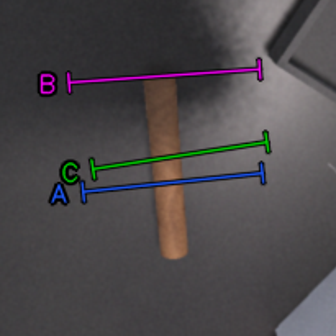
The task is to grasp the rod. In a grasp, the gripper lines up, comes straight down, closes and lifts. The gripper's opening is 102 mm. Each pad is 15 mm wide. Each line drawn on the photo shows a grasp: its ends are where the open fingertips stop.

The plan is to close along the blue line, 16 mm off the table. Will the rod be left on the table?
Yes.
